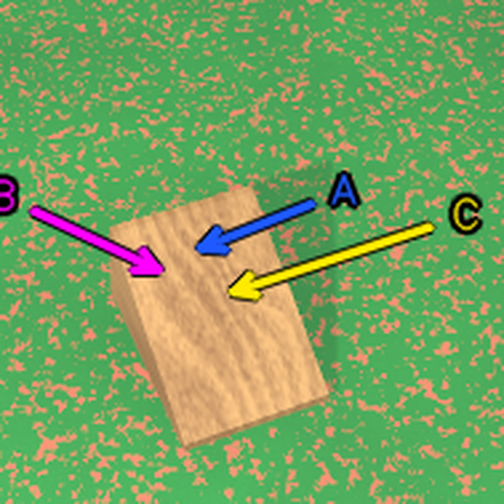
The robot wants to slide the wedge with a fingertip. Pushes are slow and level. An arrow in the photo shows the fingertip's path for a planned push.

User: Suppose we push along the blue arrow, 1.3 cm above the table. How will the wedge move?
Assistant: It slides, and turns counterclockwise by about 35° (seen from above).
